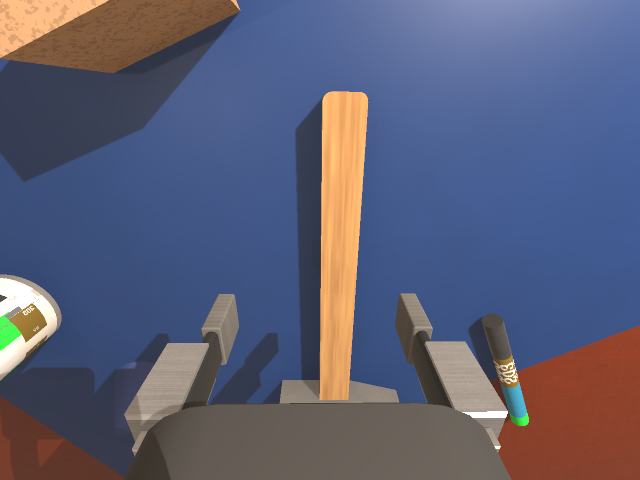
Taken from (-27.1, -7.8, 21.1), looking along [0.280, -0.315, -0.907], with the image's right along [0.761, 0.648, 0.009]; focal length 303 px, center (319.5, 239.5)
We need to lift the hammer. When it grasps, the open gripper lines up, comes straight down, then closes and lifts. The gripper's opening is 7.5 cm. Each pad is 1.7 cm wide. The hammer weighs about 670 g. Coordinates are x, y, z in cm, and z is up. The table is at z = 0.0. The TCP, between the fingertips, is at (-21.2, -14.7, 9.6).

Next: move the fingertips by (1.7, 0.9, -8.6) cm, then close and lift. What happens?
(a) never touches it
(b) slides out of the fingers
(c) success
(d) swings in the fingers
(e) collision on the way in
d

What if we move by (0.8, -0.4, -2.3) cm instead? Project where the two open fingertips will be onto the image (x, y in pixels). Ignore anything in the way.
(255, 295) and (391, 295)

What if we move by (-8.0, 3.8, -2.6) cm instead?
(146, 122) and (319, 122)

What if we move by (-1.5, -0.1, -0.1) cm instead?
(209, 292) and (372, 292)
